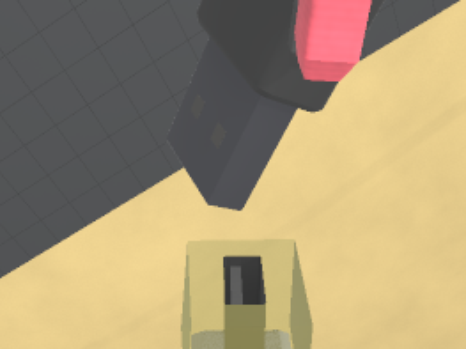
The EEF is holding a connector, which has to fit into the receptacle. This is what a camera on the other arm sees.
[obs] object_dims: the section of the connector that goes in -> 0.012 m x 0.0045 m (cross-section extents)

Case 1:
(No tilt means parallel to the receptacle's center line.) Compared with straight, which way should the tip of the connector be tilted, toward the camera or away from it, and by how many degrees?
Toward the camera, 5°

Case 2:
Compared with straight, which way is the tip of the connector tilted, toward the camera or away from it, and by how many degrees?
Away from the camera, 5°

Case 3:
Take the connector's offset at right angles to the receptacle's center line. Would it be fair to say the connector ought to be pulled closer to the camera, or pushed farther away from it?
pushed

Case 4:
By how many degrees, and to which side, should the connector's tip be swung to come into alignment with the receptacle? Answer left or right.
26 degrees, right

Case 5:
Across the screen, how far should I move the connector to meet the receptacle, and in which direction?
5 mm to the right

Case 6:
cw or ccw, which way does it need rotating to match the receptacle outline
cw
